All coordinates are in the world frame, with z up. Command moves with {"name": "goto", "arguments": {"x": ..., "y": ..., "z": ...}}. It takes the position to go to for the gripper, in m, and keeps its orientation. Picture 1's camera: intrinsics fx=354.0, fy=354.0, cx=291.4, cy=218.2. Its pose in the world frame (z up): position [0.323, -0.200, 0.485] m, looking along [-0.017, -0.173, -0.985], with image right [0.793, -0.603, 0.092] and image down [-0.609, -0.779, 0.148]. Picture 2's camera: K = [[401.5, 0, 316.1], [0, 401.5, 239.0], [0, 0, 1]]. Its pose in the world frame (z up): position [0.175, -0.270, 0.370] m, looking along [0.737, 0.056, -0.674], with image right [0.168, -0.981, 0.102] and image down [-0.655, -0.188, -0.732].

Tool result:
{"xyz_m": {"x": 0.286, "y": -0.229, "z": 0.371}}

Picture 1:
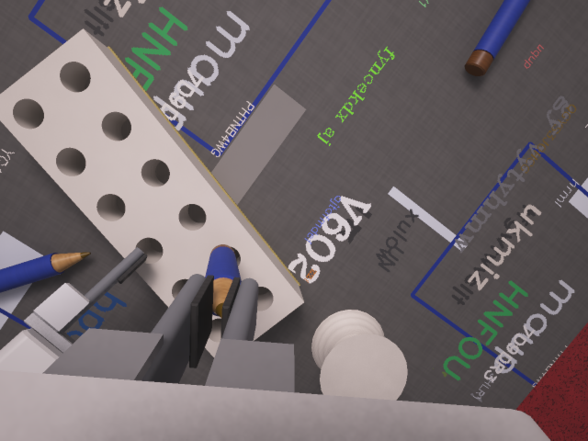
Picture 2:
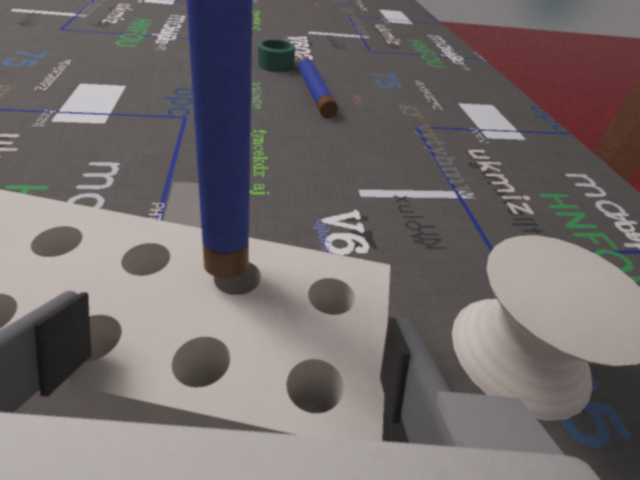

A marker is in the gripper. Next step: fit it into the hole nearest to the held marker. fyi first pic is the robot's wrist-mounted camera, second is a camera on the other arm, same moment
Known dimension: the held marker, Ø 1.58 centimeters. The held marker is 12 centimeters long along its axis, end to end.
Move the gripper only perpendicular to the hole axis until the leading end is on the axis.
{"name": "goto", "arguments": {"x": 0.286, "y": -0.233, "z": 0.371}}
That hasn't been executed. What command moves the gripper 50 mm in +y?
{"name": "goto", "arguments": {"x": 0.286, "y": -0.179, "z": 0.371}}
